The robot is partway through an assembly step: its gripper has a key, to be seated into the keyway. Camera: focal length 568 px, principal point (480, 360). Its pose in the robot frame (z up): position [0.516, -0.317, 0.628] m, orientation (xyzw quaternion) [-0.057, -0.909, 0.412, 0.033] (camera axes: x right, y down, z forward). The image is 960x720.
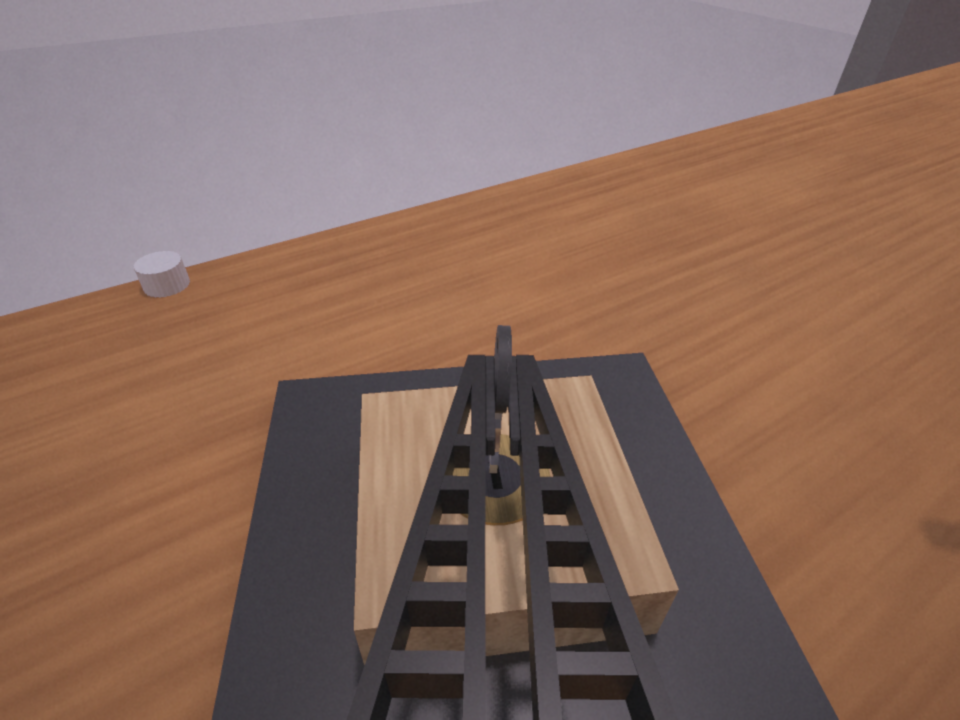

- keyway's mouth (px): (495, 475)
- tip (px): (492, 469)
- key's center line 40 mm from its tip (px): (504, 337)
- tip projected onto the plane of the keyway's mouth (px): (492, 473)

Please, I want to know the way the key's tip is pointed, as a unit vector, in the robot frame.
[0.08, 0.24, -0.97]

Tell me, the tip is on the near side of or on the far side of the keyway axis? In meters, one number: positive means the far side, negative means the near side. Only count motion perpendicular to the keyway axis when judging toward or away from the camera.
0.0003

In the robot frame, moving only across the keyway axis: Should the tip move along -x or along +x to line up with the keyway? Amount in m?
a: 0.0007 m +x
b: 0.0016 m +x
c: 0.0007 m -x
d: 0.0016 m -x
c

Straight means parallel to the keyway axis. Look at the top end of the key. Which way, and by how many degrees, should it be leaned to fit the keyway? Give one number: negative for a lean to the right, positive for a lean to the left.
+2°

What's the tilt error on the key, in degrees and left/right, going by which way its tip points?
2° left

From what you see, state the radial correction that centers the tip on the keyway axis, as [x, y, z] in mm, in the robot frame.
[-0.7, 0.5, 0.0]

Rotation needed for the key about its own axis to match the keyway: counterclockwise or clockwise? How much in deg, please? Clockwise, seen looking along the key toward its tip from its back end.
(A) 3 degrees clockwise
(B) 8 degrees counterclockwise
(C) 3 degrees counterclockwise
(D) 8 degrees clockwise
B

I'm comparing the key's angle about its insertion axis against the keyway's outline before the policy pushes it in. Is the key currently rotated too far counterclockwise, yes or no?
No.

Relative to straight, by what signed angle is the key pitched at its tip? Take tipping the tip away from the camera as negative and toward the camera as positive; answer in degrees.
+14°

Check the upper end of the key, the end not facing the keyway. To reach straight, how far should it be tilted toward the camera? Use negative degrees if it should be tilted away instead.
14°

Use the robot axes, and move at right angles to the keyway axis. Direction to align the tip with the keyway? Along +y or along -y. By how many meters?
+y, 0.0005 m

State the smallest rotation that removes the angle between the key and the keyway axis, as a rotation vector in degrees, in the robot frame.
[-14, 5, 0]

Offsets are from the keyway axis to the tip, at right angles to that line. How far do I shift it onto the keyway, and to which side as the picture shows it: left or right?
0.8 mm to the right

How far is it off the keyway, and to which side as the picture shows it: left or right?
0.8 mm to the left
